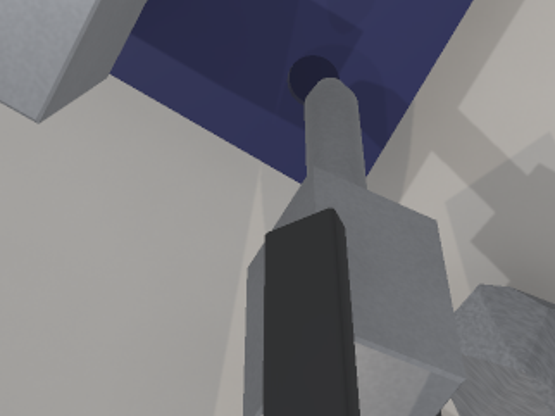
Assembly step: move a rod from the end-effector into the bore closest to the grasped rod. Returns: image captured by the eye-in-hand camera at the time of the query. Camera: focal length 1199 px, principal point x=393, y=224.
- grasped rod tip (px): x=330, y=90
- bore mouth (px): x=313, y=81
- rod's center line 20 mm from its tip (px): x=334, y=152
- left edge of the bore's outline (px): x=287, y=81
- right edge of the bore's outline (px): x=339, y=81
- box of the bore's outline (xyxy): [287, 55, 339, 107]
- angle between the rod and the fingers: 0 degrees
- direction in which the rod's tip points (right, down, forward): [-0.08, -0.59, 0.80]

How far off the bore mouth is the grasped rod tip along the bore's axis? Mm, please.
Hard to tell when looking along the axis: roughly 4 to 27 mm. A side view would settle it.
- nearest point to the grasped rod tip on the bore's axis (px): x=307, y=91
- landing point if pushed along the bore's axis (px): x=335, y=80
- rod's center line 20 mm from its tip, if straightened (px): x=317, y=115

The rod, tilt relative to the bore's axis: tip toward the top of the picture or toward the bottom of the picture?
up

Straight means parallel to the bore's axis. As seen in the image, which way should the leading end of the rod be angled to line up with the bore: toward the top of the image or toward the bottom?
bottom

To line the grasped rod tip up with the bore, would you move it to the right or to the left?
left

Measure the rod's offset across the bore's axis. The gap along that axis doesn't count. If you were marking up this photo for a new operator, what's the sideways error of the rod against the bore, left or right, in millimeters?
Right, 4.0 mm

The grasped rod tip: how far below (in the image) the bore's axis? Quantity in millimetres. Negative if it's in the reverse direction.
-0.3

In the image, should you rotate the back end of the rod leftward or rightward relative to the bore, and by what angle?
Leftward, 7°
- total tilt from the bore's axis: 20 degrees
